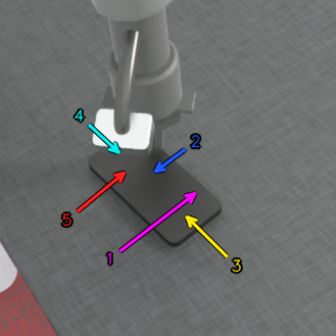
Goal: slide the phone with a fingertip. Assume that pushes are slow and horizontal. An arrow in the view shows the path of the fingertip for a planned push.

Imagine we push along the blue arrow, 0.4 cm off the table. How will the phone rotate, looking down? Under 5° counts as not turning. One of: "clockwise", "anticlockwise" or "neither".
anticlockwise
